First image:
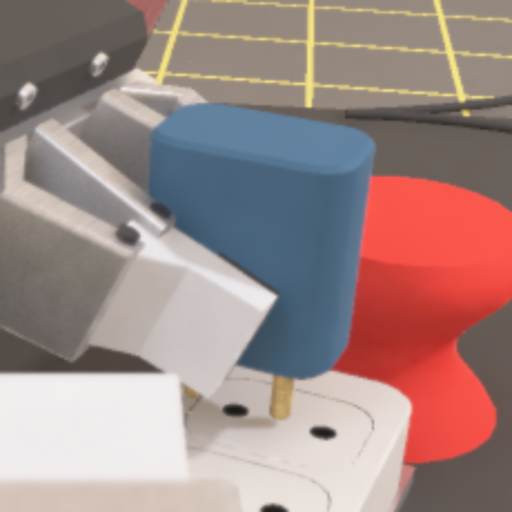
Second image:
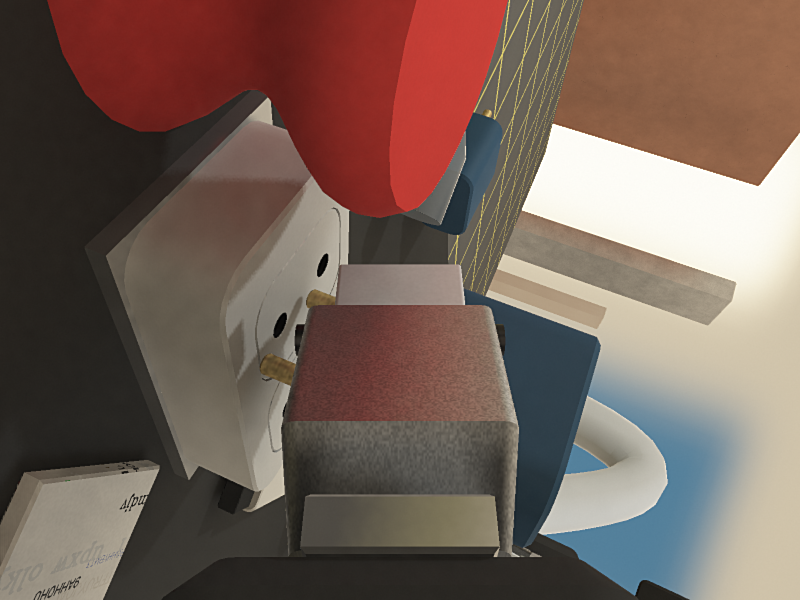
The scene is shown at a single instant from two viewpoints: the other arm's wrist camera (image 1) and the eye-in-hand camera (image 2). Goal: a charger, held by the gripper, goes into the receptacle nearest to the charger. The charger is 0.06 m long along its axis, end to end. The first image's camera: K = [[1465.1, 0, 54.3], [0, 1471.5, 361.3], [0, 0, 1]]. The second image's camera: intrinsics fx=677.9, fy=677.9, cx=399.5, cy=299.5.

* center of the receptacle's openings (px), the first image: (278, 421)
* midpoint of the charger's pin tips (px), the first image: (236, 404)
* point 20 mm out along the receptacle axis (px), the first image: (288, 335)
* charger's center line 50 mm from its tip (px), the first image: (258, 180)
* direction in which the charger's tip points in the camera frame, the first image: [-0.03, 0.88, 0.48]
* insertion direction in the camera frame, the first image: [-0.03, 0.88, 0.48]
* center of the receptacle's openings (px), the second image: (302, 294)
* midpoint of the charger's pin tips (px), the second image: (287, 328)
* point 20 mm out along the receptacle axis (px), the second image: (387, 326)
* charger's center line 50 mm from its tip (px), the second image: (517, 421)
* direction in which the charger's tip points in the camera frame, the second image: [-0.92, -0.35, 0.20]
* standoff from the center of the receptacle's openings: 1.6 mm
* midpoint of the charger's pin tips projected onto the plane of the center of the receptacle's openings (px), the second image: (280, 326)
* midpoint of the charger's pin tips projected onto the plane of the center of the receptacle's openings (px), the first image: (235, 411)
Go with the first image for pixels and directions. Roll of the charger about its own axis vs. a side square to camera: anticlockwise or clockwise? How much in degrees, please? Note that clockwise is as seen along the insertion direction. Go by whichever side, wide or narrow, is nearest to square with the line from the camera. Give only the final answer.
clockwise, 17 degrees
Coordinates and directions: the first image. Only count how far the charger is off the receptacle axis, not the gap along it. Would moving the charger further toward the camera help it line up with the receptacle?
Yes
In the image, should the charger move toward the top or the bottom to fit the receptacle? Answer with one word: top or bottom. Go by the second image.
top
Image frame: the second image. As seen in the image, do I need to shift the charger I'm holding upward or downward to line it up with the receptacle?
upward
